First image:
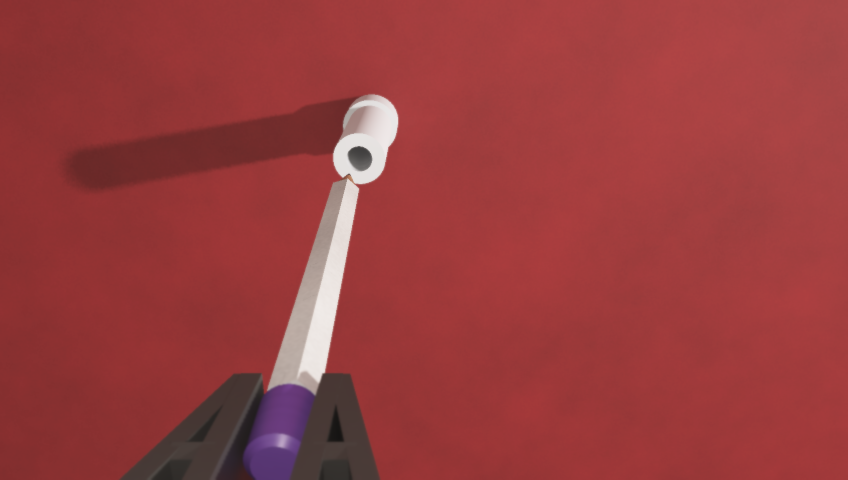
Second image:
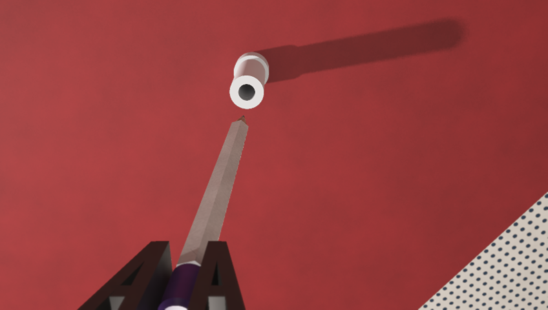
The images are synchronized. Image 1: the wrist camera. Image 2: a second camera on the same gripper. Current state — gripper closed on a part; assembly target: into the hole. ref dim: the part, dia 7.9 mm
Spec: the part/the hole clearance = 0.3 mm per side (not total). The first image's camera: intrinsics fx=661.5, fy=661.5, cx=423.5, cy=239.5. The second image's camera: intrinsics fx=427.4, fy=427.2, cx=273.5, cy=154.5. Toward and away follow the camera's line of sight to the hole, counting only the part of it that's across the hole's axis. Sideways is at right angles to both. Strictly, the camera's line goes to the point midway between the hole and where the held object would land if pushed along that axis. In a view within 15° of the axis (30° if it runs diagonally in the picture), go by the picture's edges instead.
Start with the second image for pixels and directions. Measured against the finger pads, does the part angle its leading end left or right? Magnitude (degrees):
right, 2 degrees
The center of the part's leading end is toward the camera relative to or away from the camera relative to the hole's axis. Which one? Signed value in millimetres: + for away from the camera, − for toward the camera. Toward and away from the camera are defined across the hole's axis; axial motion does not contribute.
3.2
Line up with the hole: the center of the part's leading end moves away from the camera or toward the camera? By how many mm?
toward, 3.2 mm
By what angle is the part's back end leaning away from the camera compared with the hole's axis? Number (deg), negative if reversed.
1
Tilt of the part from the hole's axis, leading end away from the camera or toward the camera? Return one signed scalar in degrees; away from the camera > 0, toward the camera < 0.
-1
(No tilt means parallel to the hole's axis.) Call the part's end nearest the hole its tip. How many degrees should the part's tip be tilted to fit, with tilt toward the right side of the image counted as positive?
-2°
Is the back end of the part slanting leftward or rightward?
It slants leftward.
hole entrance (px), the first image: [359, 158]
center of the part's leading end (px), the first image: [349, 174]
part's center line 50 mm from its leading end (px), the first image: [332, 241]
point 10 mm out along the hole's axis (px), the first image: [356, 167]
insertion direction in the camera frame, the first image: [0.00, -0.38, 0.92]
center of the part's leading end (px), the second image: [243, 116]
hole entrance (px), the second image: [246, 92]
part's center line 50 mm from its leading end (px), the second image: [228, 162]
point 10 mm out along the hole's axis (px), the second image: [245, 97]
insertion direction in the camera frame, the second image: [0.00, -0.38, 0.92]
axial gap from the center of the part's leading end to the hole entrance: 28.7 mm
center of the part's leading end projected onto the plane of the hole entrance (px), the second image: [247, 98]
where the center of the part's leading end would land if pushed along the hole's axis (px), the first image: [358, 148]
